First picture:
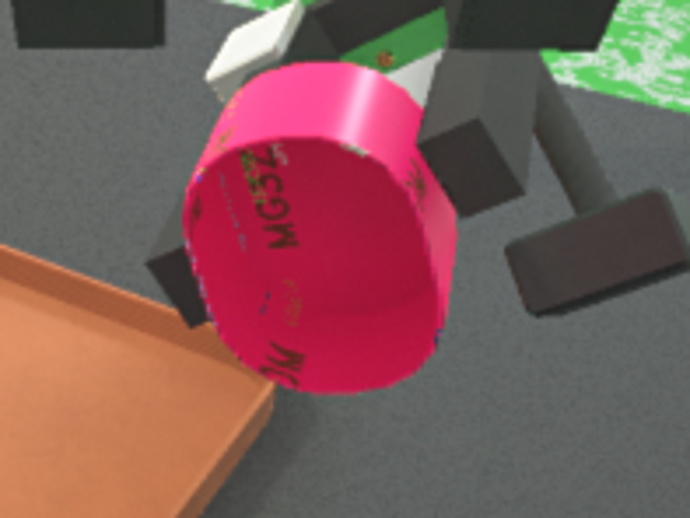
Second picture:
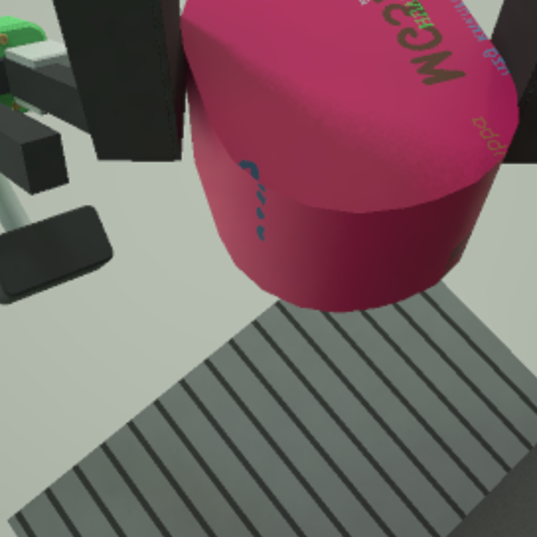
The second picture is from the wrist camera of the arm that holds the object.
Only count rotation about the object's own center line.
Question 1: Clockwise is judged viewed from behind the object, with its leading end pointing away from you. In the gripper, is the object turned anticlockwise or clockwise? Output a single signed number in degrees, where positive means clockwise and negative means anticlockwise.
-17.8

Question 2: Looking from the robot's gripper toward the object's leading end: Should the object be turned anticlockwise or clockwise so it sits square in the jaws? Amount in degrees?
17.8° clockwise

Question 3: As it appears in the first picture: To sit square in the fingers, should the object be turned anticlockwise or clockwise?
anticlockwise

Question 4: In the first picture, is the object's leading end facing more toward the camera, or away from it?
toward
